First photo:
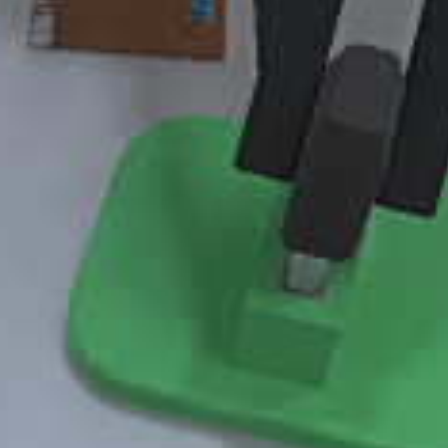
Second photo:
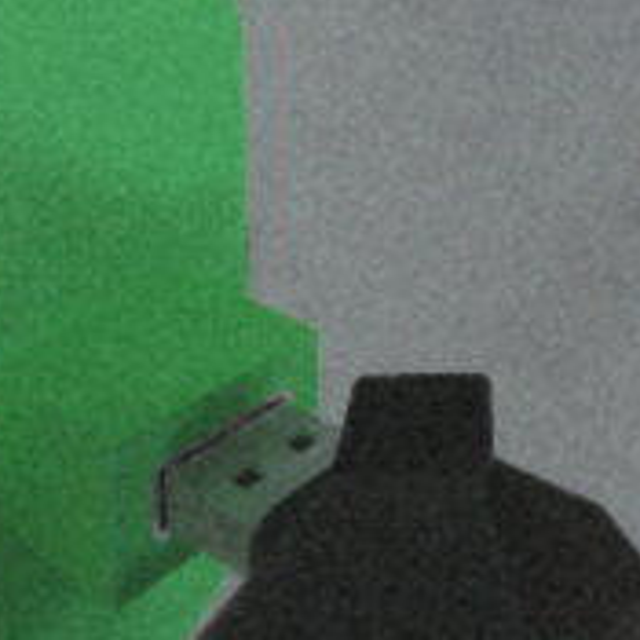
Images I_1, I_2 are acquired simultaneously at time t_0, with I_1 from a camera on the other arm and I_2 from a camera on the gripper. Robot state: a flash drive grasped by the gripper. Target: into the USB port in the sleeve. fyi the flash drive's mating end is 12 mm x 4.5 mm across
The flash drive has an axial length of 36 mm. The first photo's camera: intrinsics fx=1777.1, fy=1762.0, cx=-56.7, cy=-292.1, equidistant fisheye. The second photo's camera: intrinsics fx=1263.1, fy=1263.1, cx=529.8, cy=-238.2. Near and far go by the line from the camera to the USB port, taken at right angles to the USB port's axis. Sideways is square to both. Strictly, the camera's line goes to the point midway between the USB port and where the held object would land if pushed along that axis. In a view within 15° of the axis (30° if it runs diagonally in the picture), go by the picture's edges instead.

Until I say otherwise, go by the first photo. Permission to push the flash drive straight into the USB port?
No. Tilt the flash drive's rear end 2° left, pivoting on its tip. Then push it straight in.
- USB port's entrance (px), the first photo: (310, 253)
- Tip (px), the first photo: (310, 253)
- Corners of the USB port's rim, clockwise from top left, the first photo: (302, 210), (339, 219), (318, 297), (281, 288)
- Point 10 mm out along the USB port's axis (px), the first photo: (322, 211)
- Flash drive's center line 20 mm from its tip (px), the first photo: (339, 167)
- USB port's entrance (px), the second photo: (224, 460)
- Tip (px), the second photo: (227, 461)
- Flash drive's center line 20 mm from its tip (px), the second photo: (417, 566)
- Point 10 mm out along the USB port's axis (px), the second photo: (312, 514)
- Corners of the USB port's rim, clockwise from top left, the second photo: (157, 472), (283, 394), (284, 450), (159, 533)
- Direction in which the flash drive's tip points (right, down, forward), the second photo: [-0.80, -0.03, 0.60]
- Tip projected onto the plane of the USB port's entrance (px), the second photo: (225, 460)
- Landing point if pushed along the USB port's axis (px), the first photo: (310, 254)
